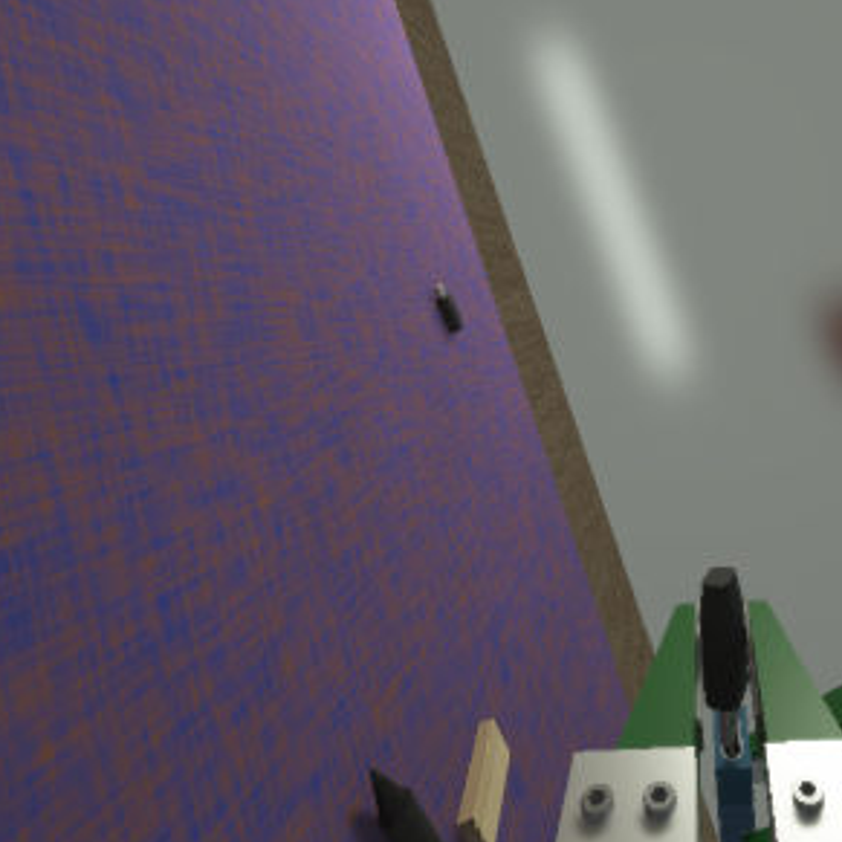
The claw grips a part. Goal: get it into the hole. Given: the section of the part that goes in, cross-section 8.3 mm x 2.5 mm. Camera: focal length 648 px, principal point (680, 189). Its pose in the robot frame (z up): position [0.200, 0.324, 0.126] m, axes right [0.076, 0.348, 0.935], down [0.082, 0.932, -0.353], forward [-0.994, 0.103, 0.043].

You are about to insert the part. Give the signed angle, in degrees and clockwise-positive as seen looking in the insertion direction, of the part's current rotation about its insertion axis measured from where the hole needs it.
+15.2°
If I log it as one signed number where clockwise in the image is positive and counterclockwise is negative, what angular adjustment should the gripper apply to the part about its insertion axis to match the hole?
-15.2°
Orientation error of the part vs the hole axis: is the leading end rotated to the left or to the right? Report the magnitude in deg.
Right, 0.4°
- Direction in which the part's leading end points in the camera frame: [0.07, 0.98, -0.18]
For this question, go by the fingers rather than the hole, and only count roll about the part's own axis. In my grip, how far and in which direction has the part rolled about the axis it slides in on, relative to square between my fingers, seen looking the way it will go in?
15.4° clockwise
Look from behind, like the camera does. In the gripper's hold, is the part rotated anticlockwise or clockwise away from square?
It's rotated clockwise by 15.4 degrees.
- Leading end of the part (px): (730, 733)
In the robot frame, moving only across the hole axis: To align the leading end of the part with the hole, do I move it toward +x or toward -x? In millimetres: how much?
-x, 3 mm
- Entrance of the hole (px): (731, 735)
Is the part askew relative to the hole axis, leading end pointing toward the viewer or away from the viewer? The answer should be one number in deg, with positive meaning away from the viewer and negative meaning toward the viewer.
-17.5
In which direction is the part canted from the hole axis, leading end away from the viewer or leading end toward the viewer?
Toward
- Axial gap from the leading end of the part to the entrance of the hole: 4 mm
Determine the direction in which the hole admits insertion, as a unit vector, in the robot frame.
[-0.04, 0.96, -0.28]
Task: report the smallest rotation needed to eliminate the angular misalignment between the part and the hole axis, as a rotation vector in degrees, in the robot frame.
[1, 5, 17]
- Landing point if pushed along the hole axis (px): (731, 751)
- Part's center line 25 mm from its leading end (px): (720, 594)
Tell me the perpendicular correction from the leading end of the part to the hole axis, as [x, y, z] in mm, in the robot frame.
[-3.2, 0.0, 0.4]
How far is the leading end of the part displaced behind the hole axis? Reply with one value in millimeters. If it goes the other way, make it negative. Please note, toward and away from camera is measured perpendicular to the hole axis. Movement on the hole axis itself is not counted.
-3
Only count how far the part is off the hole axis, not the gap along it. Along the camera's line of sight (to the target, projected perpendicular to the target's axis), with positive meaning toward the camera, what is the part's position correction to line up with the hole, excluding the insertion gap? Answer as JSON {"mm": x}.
{"mm": -3}
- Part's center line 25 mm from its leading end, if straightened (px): (722, 618)
